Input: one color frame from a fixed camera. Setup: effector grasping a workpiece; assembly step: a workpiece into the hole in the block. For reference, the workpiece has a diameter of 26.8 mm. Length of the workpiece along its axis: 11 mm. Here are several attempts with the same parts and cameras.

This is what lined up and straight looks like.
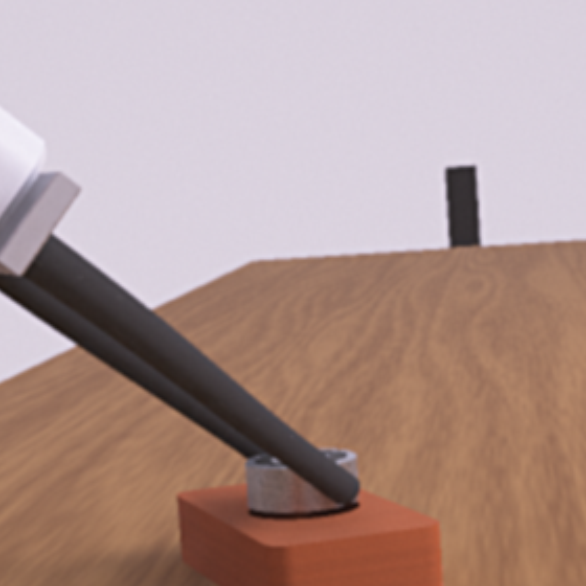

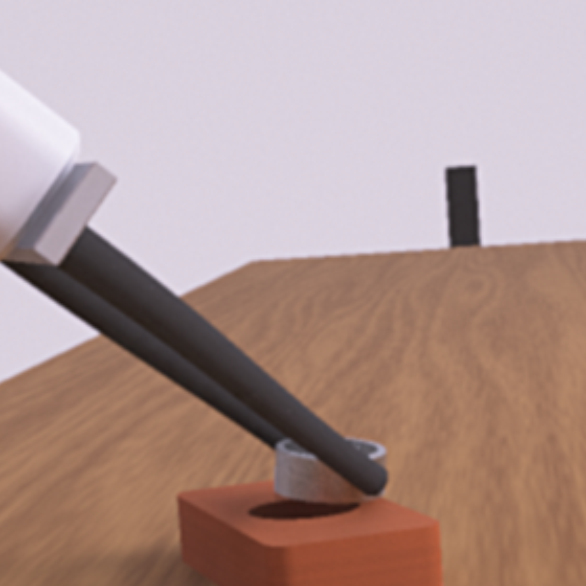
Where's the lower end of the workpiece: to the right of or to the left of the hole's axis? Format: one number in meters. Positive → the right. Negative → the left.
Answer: 0.0064
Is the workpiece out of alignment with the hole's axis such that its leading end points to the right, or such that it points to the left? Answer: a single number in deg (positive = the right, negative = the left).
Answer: -6
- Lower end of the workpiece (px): (329, 490)
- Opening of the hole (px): (304, 508)
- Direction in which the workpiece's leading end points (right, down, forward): [-0.04, 0.98, 0.19]
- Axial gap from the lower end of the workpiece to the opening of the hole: 0.0036 m

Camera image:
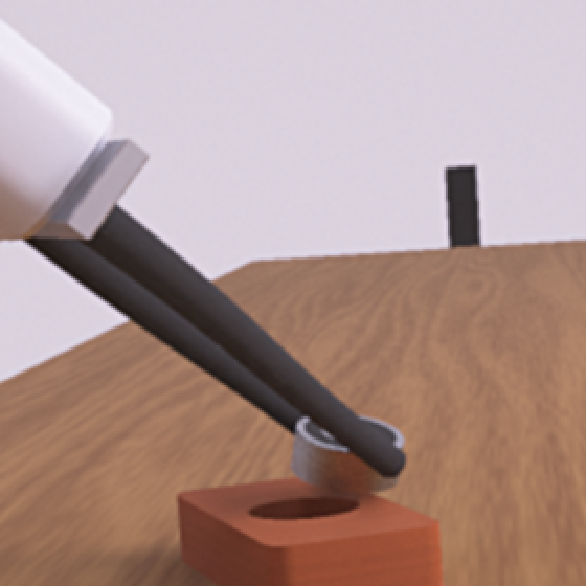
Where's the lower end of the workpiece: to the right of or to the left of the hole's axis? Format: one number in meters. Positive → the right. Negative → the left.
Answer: 0.0105
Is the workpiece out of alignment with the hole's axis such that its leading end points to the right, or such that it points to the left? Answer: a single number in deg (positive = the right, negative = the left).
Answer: -10
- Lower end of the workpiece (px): (345, 472)
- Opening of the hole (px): (304, 508)
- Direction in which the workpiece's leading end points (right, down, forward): [-0.12, 0.93, 0.34]
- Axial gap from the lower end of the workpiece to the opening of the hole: 0.0063 m

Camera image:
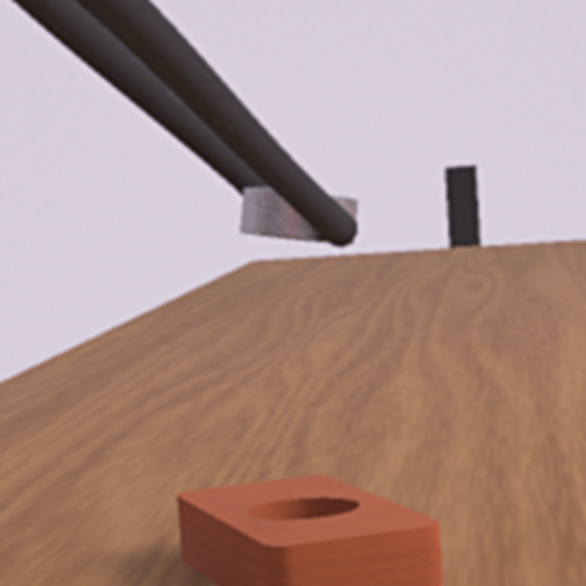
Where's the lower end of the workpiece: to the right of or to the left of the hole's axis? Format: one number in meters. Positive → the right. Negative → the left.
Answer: 0.0027
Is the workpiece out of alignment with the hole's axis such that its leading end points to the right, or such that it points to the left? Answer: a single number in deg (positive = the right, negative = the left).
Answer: -10
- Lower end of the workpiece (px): (296, 239)
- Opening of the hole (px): (304, 508)
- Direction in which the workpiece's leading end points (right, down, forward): [-0.11, 0.99, 0.07]
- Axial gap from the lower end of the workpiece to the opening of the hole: 0.0647 m
